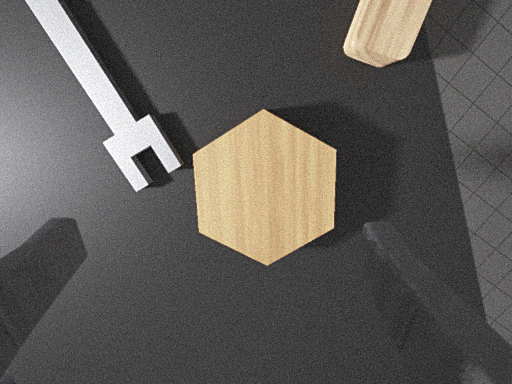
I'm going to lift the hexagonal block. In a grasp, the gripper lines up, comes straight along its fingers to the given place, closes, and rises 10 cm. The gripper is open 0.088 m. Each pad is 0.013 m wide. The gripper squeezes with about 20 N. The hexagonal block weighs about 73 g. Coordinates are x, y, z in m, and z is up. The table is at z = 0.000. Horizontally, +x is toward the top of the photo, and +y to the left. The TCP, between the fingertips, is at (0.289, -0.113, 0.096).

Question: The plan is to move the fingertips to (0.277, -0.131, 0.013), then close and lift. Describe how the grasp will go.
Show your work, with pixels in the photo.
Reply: Open fingertips: (192, 203) and (340, 205)
Their height above the table: 0.013 m
Way in: clear.
The fingers overlap it by 0.013 m from their tips.
Width at the pads: 0.076 m
Once gripped, the pads press on it head-on.
Weight: about 73 g
Center of mass: (264, 187)
The pads can hold that.
Answer: It's held firmly, and lifts cleanly.
